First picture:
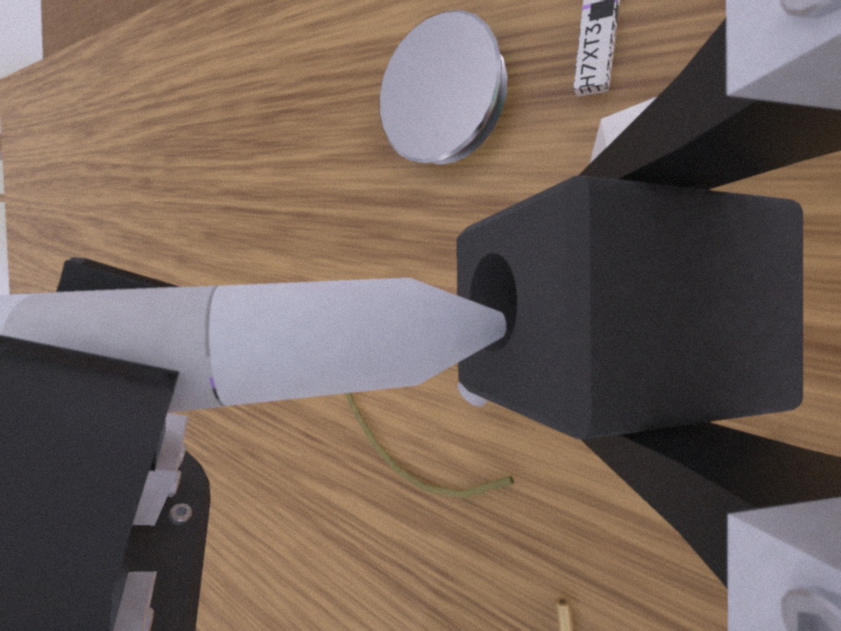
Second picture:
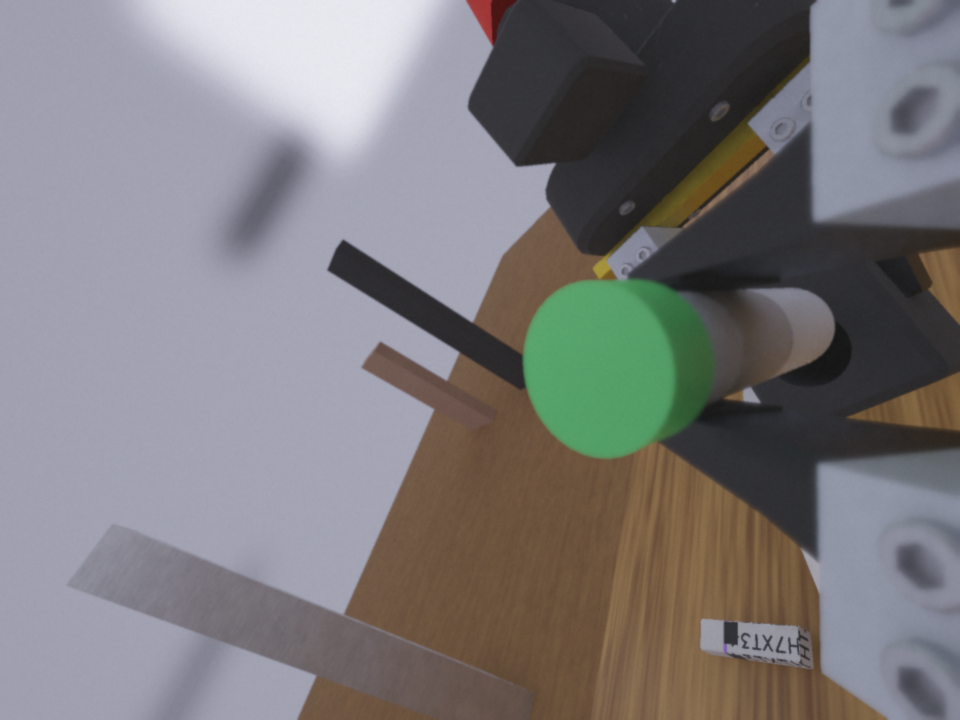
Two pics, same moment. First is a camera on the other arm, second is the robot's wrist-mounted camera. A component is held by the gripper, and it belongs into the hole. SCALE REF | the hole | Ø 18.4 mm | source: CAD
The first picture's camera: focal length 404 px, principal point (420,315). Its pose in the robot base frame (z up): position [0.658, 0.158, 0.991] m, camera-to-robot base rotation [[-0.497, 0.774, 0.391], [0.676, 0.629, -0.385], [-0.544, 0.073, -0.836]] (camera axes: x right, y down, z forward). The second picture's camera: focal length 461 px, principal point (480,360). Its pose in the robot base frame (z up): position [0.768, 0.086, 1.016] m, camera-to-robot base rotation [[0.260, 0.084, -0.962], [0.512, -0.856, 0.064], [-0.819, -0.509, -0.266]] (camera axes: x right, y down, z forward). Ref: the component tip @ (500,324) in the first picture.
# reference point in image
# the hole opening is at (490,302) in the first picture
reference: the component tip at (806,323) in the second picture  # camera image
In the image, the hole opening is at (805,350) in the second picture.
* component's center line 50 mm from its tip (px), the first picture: (179,348)
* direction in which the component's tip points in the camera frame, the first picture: [0.97, -0.06, 0.24]
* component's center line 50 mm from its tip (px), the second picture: (722,341)
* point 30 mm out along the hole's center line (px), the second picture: (749,358)
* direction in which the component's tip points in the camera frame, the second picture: [0.75, -0.11, 0.65]
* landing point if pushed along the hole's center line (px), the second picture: (808,323)
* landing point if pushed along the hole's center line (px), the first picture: (505,324)
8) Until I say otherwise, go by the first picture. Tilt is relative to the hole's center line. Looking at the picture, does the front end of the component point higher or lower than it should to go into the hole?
higher
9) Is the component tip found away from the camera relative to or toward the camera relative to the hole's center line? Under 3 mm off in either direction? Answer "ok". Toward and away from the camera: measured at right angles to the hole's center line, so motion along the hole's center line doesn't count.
toward
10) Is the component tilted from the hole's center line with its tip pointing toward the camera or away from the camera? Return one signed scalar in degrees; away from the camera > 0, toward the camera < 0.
-5
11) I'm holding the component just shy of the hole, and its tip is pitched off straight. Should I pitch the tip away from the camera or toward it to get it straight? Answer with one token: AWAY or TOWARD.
AWAY
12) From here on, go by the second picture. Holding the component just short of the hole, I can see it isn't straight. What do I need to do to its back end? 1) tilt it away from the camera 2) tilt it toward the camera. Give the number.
1
